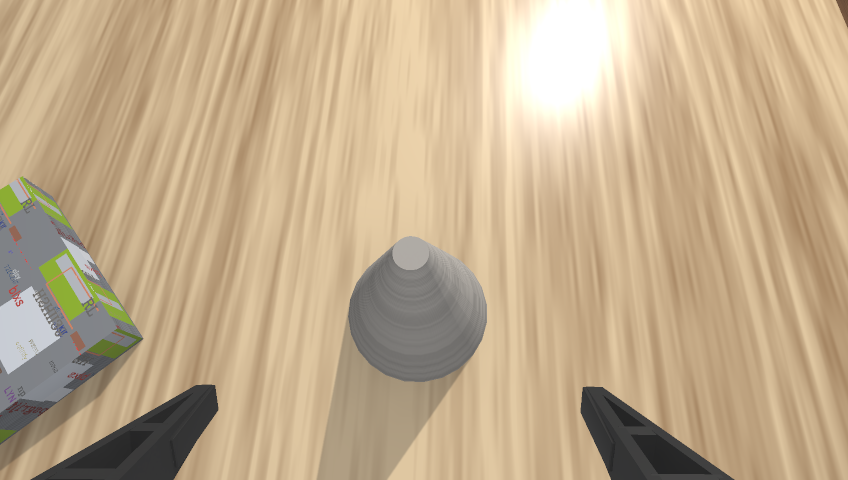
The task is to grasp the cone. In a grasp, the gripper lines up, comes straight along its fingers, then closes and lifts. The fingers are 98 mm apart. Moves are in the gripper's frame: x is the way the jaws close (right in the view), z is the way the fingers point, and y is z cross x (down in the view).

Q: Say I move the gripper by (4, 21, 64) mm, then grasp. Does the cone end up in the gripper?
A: No.
